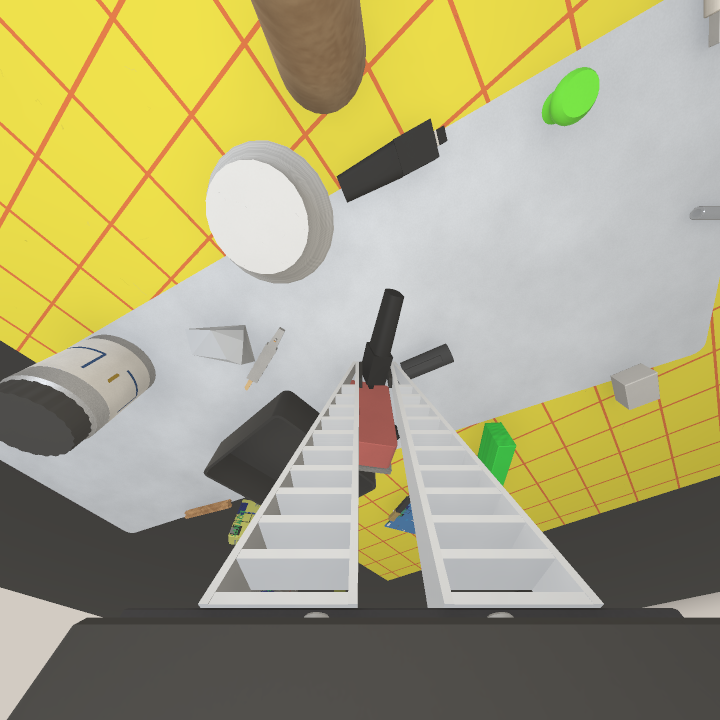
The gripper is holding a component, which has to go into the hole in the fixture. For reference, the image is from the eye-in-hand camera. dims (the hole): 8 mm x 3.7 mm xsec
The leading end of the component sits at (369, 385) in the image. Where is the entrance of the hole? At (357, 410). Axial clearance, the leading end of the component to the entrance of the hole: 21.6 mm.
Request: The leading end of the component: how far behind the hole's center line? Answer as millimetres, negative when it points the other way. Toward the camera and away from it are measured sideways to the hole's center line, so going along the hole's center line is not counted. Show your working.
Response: Tip at (369, 385), hole at (357, 410)
Gap along the axis ≈ 21.6 mm
Pushed straight in, it lands at (363, 411)
Its miss has a component of 0.7 px away from the viewer
Scale that way ≈ 0.96 px/mm
Offset = 0.7 / 0.96 = 0.7 mm
Answer: 0.7
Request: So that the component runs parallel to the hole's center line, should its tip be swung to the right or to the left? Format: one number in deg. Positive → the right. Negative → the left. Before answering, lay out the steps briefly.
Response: Tip at (369, 385)
50 mm back along its center line: (389, 313)
If it were straight, that would be at (388, 313)
The difference has a component of 0.2 px to the right
At about 1.82 px/mm, that's 0.2 / 1.82 = 0.1 mm
Its tail end leans asin(0.1 / 50) = 0° that way
Answer: 0
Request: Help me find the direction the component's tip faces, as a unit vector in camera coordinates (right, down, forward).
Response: [-0.19, 0.85, 0.49]
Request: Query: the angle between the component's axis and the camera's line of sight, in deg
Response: 55
